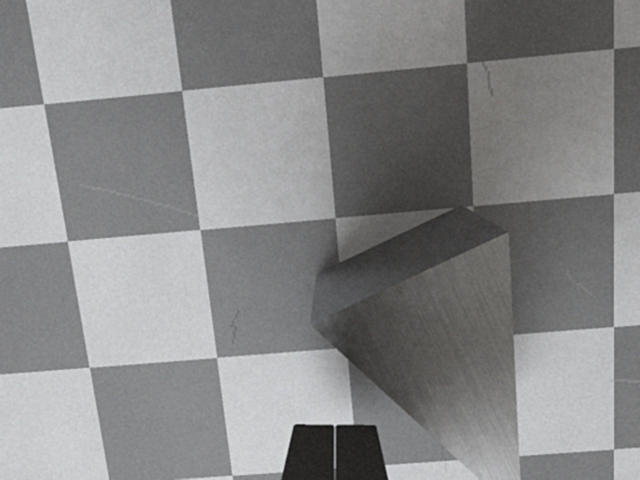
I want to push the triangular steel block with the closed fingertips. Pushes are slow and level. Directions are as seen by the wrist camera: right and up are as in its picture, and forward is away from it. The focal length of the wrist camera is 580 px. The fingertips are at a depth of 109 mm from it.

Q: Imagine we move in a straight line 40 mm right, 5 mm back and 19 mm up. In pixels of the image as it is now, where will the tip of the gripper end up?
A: (554, 380)

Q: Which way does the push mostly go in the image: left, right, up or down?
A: right

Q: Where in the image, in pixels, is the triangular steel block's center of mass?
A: (430, 328)

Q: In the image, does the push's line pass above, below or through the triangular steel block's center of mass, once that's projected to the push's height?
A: Below it

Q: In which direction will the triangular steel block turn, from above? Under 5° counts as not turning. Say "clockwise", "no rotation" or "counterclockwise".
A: counterclockwise

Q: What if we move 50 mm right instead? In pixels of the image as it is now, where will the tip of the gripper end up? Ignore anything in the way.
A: (597, 474)

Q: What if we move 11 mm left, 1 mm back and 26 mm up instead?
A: (274, 337)

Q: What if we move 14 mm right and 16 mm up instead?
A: (407, 391)
